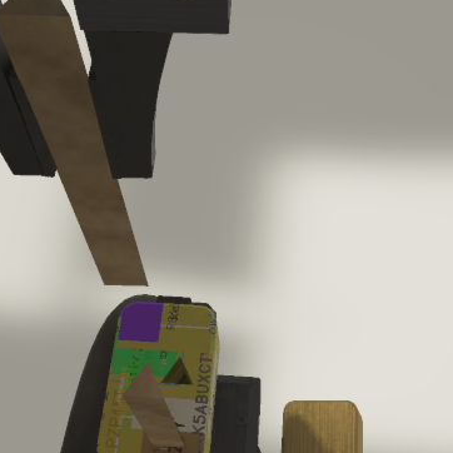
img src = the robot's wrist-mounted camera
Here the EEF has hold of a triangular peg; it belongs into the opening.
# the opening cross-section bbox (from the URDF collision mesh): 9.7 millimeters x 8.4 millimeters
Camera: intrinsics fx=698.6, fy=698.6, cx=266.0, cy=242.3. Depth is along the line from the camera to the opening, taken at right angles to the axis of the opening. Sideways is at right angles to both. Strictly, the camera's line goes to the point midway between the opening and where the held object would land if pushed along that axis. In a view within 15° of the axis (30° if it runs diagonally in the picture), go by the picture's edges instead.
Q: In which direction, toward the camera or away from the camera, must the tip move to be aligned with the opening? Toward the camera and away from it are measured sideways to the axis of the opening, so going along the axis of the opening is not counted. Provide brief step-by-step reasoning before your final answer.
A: Tip at (128, 274), opening at (177, 374)
Gap along the axis ≈ 68.0 mm
Pushed straight in, it lands at (165, 372)
Its miss has a component of 6.6 px away from the camera
Scale that way ≈ 3.26 px/mm
Offset = 6.6 / 3.26 = 2.0 mm
Answer: toward
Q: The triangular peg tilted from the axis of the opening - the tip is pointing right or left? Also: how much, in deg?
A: left, 1 degree
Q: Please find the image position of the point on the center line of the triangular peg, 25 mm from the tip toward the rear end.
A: (106, 210)
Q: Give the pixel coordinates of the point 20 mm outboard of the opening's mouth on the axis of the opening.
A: (170, 352)
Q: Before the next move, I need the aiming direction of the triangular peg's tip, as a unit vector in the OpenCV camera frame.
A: [-0.02, 0.49, 0.87]
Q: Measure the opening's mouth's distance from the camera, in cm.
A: 21.0 cm
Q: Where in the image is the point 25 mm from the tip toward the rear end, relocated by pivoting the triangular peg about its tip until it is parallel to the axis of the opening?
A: (104, 214)
